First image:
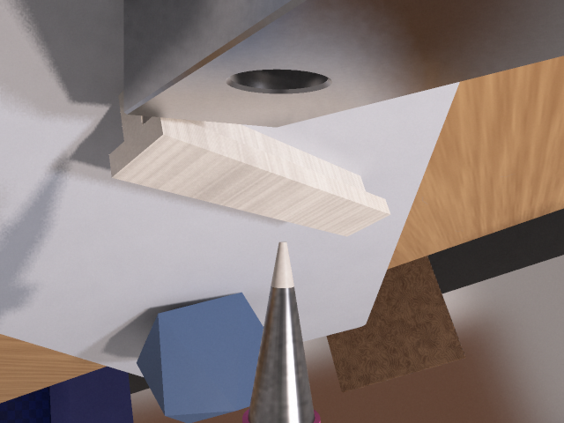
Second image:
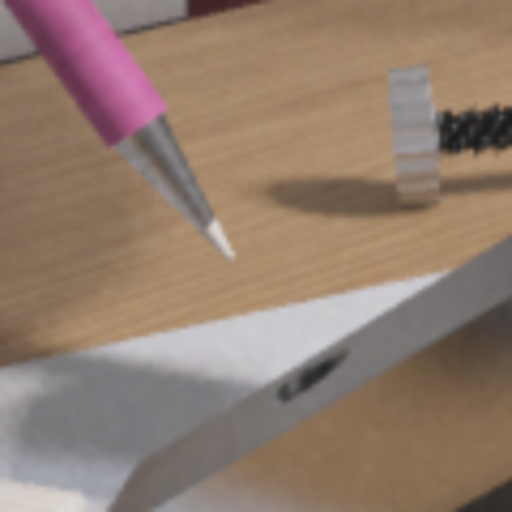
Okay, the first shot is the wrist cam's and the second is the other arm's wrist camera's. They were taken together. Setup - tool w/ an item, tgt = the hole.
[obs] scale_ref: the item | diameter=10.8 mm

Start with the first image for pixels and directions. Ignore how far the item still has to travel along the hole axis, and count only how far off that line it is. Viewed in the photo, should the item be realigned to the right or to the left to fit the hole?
Left
